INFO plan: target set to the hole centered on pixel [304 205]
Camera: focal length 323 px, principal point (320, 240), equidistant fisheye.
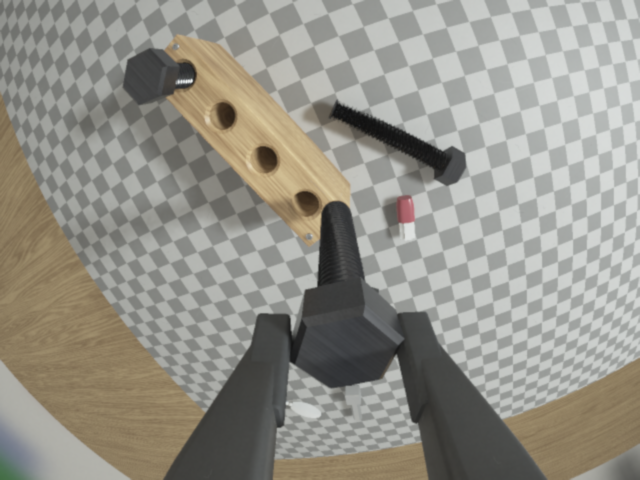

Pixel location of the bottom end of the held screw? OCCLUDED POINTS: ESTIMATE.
(336, 214)
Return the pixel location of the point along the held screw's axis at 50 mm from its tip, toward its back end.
(339, 258)
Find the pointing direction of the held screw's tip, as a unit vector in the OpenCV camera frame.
[0.02, -0.40, 0.92]
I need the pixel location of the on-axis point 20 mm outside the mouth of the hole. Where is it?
(299, 218)
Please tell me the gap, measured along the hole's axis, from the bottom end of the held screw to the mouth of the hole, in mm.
21 mm
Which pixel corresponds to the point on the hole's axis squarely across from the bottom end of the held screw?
(299, 219)
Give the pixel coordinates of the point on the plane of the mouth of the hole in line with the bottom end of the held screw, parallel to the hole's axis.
(338, 200)
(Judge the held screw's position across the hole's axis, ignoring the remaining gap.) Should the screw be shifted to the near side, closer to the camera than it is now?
No
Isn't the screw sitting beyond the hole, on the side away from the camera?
No
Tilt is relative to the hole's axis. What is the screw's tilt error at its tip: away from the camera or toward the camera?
The tip is off by 5° away from the camera.
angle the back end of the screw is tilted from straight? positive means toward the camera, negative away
+5°
